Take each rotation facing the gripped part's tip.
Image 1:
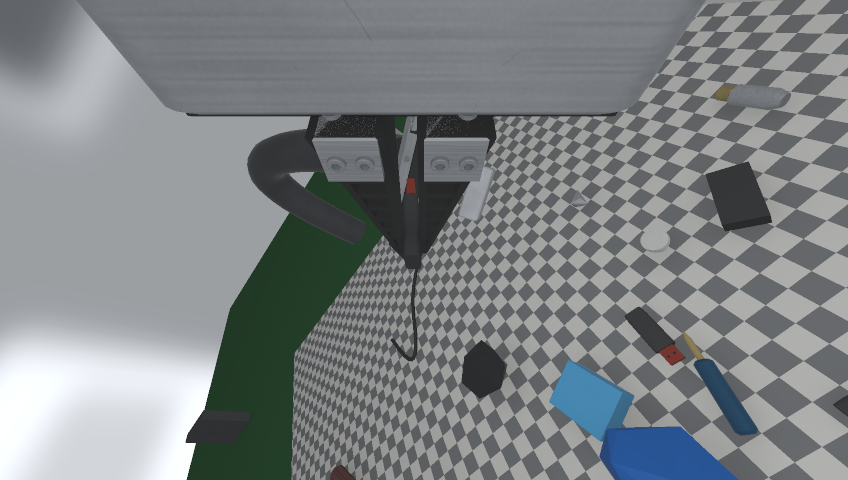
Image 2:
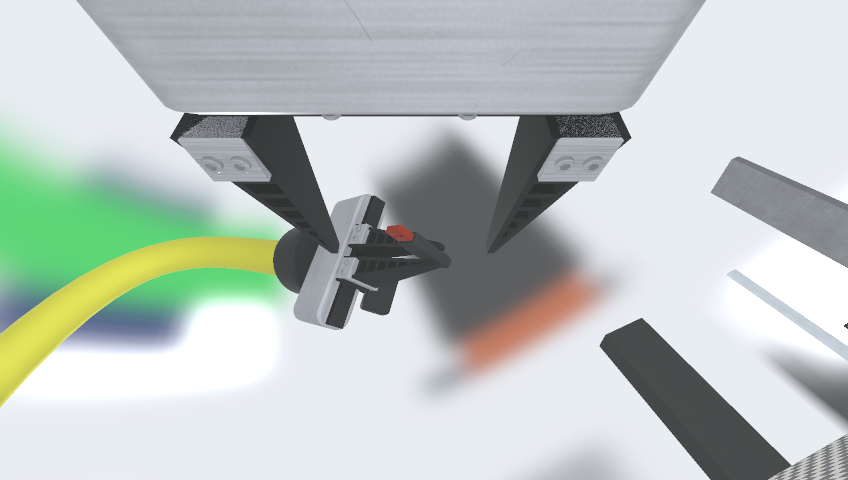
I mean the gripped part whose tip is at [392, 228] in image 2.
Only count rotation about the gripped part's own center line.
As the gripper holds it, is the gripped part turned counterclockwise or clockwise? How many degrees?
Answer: Clockwise, 2°
